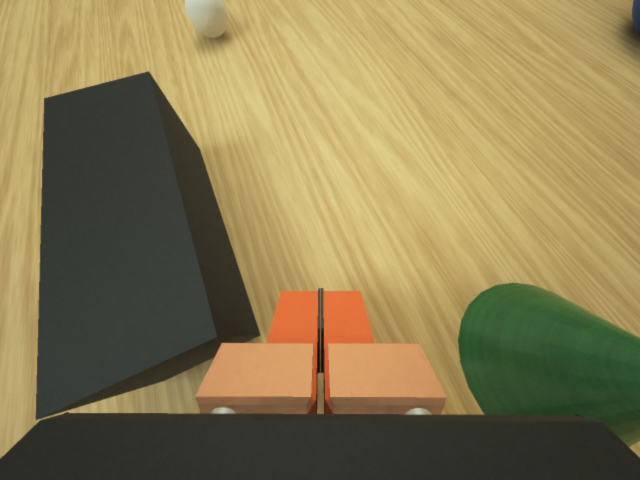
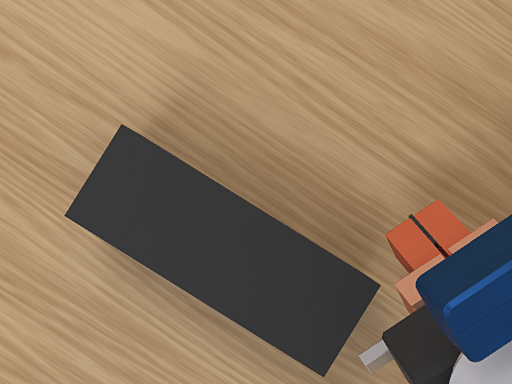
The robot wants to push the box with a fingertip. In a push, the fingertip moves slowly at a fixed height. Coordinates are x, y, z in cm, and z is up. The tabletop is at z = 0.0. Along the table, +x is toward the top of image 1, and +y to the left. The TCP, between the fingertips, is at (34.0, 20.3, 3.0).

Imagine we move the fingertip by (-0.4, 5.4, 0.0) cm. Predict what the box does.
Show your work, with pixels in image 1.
The push goes from (320, 308) to (184, 318).
In image 1, it goes mostly left.
The center of mass is at (156, 221). Projected to the push's height, it's at (150, 216).
The push's line passes below the center of mass.
Pushing left, below the center of mass, turns it clockwise.
Answer: It slides, and turns clockwise by about 20° (seen from above).

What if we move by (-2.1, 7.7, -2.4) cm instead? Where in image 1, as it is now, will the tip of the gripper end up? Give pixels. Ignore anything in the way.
(156, 359)

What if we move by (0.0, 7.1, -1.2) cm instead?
(162, 311)

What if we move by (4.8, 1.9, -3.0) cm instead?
(289, 231)
